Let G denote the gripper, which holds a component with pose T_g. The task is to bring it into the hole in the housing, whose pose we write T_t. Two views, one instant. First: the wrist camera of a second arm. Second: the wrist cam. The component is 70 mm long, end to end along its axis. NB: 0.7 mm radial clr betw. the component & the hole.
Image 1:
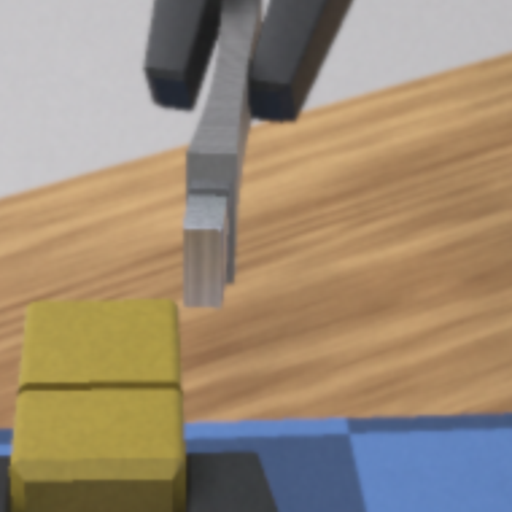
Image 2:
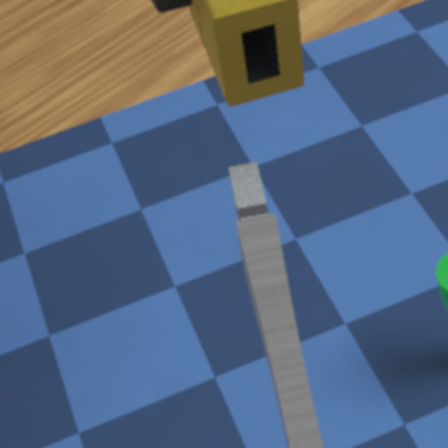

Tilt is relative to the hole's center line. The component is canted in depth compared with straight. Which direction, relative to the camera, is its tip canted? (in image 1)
Toward the camera
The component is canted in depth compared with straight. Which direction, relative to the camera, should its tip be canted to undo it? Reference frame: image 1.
Away from the camera
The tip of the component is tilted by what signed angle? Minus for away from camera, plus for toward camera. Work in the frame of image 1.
+3.1°
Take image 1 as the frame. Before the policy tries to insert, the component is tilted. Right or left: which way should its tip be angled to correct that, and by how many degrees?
Right, 7.0 degrees
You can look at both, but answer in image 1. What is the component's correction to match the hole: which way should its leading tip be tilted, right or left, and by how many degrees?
Right, 7.0 degrees
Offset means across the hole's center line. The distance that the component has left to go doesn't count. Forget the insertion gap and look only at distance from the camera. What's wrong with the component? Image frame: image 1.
Too far from the camera.
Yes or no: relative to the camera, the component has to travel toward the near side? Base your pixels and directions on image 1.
Yes
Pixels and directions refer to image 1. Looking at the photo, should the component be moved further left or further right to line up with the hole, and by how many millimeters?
Further left, 10 mm
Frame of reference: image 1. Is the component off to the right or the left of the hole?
It's off to the right.
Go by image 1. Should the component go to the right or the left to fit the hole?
It should go to the left.
